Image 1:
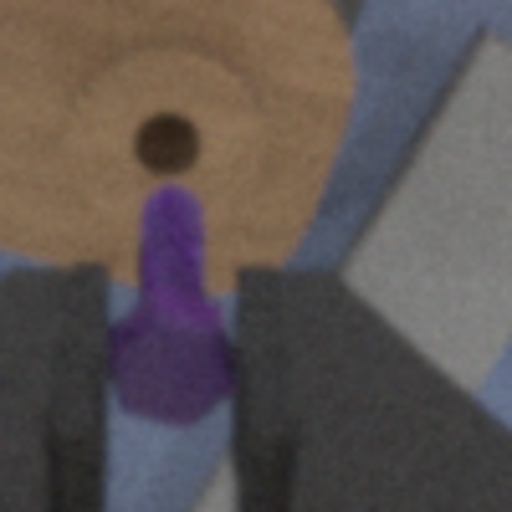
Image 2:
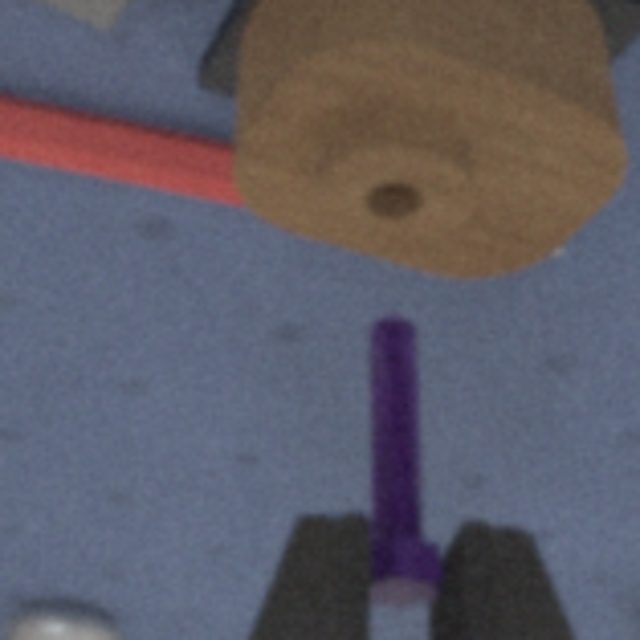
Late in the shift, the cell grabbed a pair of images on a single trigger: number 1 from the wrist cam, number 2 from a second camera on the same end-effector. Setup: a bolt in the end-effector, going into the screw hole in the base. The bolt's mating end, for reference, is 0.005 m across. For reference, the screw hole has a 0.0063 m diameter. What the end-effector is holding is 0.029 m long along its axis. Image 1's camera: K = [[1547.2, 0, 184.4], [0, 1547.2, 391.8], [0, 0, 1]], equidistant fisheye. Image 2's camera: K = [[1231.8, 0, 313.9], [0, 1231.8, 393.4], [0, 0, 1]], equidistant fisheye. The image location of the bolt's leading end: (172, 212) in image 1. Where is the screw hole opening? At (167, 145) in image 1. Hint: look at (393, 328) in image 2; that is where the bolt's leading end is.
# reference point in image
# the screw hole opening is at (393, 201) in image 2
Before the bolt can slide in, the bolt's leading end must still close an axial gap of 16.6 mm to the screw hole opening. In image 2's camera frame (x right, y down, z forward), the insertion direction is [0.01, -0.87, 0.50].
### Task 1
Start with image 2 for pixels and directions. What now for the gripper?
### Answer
It's lined up and straight, so slide it straight in.
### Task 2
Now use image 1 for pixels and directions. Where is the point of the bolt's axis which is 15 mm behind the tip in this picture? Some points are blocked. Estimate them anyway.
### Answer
(171, 287)
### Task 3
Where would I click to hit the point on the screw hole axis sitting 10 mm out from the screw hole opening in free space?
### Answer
(166, 183)
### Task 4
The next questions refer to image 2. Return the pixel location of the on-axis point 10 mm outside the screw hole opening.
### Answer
(395, 275)
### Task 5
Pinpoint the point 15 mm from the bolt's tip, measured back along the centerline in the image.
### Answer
(396, 460)
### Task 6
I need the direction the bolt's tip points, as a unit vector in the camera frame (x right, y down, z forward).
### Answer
[0.01, -0.87, 0.50]
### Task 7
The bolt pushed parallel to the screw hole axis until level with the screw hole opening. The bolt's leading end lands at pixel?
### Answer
(389, 200)
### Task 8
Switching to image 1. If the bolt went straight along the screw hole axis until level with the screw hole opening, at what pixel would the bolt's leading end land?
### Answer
(172, 146)
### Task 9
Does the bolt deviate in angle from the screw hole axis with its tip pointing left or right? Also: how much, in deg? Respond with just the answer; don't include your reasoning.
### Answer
0°
